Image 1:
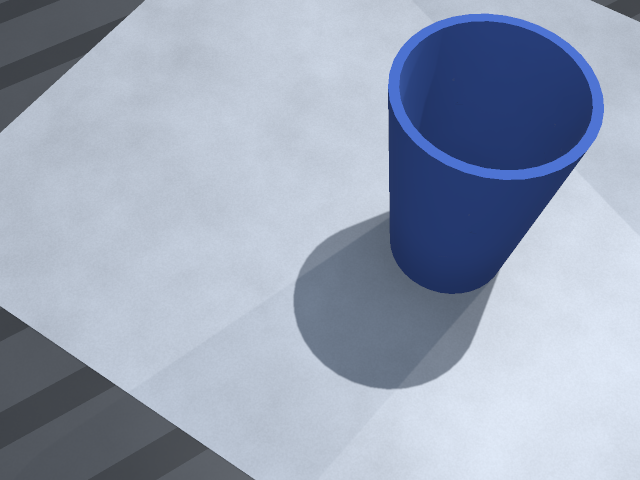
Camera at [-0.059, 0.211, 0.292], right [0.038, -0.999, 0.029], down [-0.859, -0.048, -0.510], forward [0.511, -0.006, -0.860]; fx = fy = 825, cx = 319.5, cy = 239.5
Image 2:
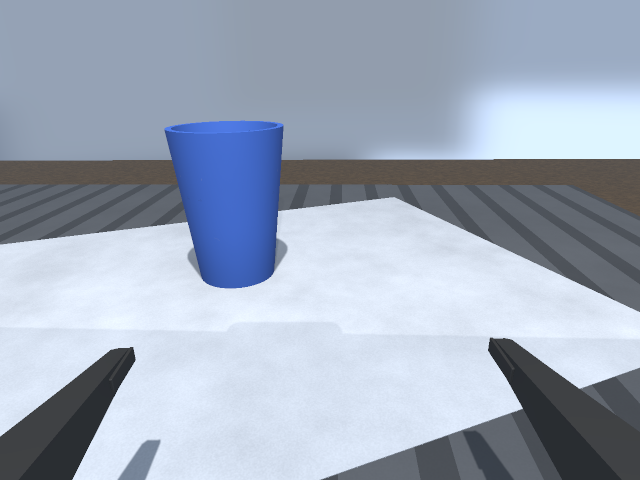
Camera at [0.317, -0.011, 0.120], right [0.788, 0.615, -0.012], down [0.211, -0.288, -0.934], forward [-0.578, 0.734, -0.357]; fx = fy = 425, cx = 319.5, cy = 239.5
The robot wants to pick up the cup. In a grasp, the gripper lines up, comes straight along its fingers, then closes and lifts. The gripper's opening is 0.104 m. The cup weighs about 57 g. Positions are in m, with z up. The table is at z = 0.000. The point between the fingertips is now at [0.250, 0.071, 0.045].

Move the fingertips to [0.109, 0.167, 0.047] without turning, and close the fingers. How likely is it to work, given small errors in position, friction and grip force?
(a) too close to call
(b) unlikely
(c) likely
c

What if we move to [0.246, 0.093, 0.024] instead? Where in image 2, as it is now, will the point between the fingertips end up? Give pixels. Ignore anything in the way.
[344, 365]
